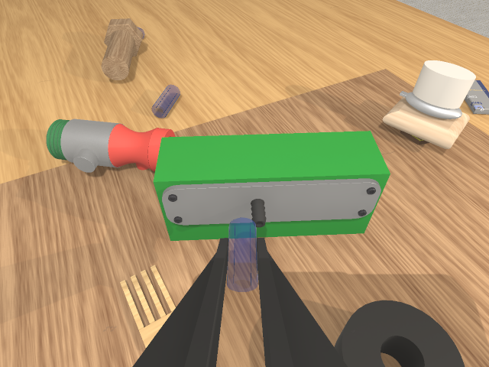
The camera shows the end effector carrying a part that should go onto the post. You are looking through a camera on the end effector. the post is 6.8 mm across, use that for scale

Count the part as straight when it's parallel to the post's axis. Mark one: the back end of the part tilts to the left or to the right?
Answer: left
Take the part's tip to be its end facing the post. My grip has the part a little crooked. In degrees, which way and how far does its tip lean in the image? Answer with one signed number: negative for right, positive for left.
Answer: -2°
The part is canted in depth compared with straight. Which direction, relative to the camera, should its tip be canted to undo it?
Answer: Toward the camera
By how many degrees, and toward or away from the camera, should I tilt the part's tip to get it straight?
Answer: 3 degrees, toward the camera.
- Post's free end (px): (259, 224)
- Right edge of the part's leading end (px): (256, 225)
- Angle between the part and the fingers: 35°
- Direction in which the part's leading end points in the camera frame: [0.00, -0.70, 0.72]
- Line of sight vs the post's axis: 54°
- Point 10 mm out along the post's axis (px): (261, 242)
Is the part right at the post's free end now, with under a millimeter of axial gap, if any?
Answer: Yes
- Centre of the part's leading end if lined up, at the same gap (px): (259, 225)
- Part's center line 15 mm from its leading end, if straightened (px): (243, 254)
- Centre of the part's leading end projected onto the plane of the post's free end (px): (242, 224)
